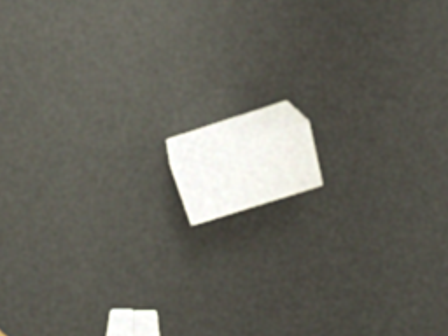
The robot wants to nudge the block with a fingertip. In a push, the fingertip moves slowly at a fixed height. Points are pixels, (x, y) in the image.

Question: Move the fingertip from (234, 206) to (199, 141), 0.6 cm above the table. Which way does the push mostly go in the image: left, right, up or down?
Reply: up

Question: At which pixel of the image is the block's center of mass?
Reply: (240, 161)

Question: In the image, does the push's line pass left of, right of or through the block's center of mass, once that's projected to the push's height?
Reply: Left of it

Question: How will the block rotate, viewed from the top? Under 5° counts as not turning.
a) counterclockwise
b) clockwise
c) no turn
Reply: b
